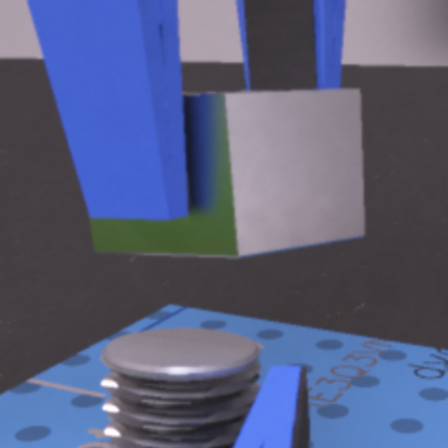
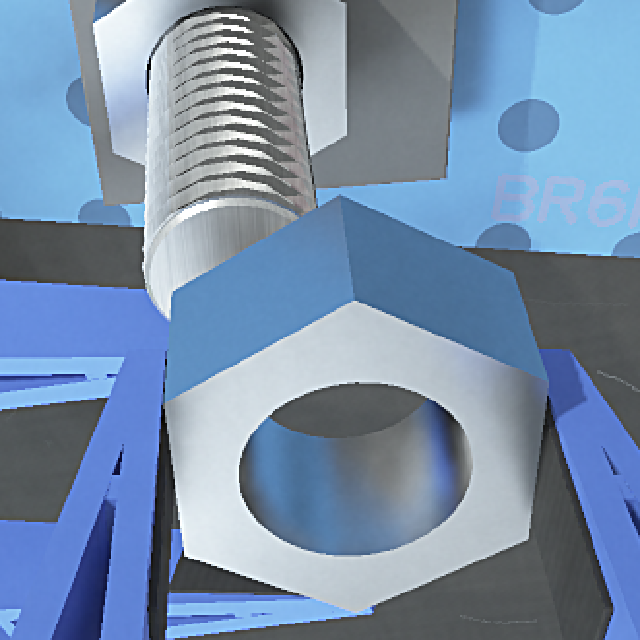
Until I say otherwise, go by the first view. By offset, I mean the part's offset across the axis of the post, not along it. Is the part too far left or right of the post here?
right
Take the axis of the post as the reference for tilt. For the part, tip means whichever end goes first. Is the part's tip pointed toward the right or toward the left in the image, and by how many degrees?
Toward the right, 4.3°
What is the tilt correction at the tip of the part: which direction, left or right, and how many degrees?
Left, 4.3°
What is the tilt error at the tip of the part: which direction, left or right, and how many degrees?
Right, 4.3°
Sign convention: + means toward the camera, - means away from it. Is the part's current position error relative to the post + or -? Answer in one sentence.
The error is -.
